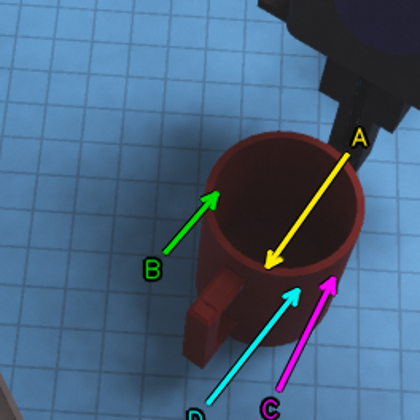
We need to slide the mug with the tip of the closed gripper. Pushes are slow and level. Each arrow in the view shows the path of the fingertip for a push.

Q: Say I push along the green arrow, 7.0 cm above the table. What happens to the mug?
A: It slides, and turns clockwise by about 25° (seen from above).
